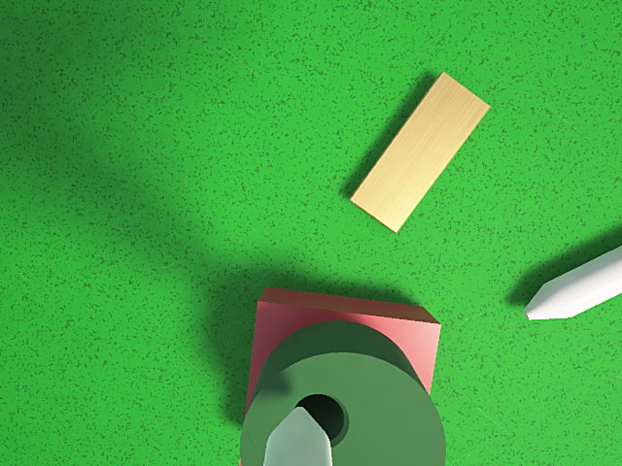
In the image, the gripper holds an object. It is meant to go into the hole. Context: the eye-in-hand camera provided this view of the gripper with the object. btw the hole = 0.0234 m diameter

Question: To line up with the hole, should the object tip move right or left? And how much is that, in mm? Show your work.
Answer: Tip at (299, 413), hole at (318, 421)
Gap along the axis ≈ 10.5 mm
Pushed straight in, it lands at (300, 398)
Its miss has a component of 18.1 px left
Scale that way ≈ 2.29 px/mm
Offset = 18.1 / 2.29 = 7.9 mm
Final answer: 7.9 mm right

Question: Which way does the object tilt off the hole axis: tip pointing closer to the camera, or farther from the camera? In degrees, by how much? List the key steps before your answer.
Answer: Tip at (299, 413)
20 mm back along its center line: (298, 448)
If it were straight, that would be at (296, 447)
The difference has a component of 1.4 px farther from the camera
At about 2.68 px/mm, that's 1.4 / 2.68 = 0.5 mm
Its back end leans asin(0.5 / 20) = 1° that way, so its tip points closer to the camera
Final answer: 1 degree closer

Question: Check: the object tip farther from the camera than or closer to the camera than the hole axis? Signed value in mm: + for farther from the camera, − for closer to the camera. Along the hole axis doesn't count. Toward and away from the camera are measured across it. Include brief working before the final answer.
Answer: Tip at (299, 413), hole at (318, 421)
Gap along the axis ≈ 10.5 mm
Pushed straight in, it lands at (300, 398)
Its miss has a component of 22.1 px closer to the camera
Scale that way ≈ 2.17 px/mm
Offset = 22.1 / 2.17 = 10.2 mm
Final answer: -10.2

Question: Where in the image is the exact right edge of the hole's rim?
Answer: (344, 423)
